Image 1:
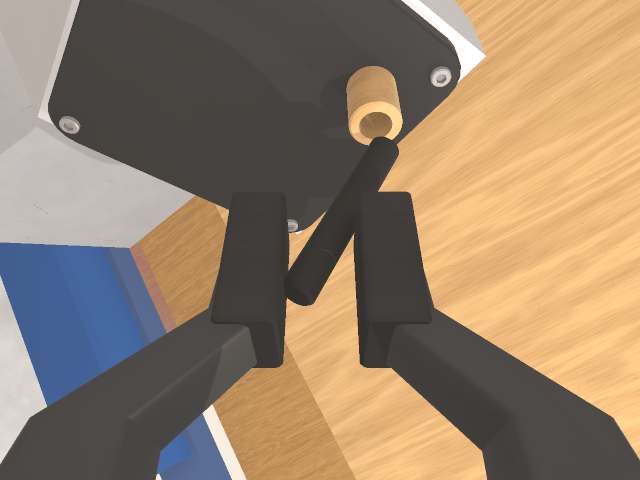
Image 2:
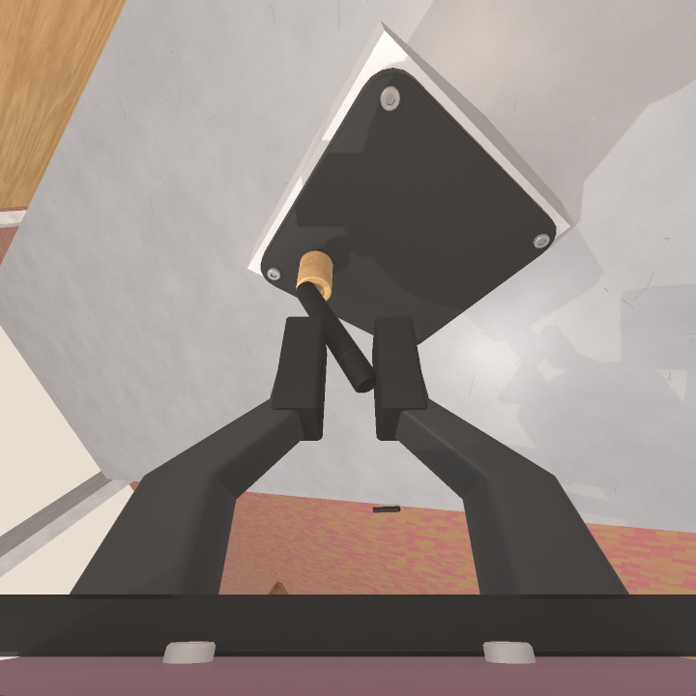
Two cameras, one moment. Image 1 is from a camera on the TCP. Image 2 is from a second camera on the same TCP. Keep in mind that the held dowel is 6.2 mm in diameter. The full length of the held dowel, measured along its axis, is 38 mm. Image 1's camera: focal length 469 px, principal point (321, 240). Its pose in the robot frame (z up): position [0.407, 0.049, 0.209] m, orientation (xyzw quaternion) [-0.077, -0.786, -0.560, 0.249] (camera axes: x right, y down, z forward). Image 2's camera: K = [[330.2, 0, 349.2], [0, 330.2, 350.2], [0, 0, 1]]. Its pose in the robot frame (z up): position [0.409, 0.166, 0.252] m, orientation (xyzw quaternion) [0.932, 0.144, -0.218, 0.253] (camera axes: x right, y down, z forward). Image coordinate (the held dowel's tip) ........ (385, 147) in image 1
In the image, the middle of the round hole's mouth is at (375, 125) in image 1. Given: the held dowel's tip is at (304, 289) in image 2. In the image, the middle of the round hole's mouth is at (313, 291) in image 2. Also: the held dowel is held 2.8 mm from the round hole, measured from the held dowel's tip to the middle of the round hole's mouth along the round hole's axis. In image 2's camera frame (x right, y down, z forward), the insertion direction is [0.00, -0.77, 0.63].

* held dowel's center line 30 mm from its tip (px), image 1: (318, 257)
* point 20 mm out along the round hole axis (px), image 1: (384, 197)
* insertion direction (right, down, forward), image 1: [0.00, -0.77, 0.63]
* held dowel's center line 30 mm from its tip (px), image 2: (351, 359)
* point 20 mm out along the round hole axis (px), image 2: (308, 341)
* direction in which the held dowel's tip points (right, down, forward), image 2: [-0.45, -0.66, 0.60]
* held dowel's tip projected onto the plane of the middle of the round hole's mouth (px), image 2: (305, 283)
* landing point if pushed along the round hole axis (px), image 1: (384, 138)
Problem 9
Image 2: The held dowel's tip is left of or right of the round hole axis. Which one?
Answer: left
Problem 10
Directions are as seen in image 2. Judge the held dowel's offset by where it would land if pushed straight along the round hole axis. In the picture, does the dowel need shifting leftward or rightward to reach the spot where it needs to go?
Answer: It needs shifting rightward.
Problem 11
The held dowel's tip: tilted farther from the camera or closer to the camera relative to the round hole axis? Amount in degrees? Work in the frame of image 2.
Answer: farther, 8.1 degrees
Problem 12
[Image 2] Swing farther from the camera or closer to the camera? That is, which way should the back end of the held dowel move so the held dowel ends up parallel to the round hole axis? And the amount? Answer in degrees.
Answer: farther, 8.1 degrees
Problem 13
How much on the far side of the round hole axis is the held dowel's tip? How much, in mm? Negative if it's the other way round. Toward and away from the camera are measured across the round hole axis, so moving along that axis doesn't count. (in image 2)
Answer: -2.7
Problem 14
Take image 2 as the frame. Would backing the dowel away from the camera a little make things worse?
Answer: No
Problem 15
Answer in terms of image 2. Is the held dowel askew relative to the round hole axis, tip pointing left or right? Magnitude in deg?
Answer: left, 25.4 degrees
